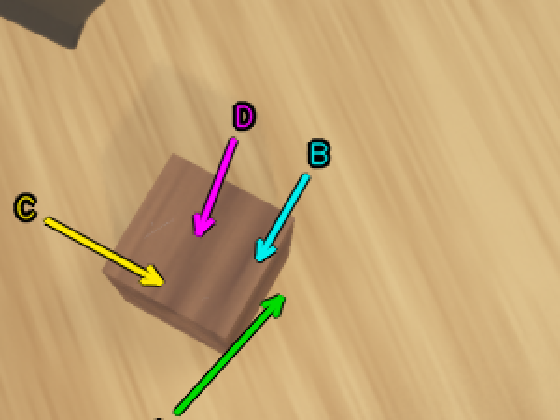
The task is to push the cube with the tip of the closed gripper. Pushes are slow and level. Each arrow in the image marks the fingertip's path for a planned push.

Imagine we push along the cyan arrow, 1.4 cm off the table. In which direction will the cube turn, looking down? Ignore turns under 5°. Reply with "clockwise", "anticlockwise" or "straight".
clockwise
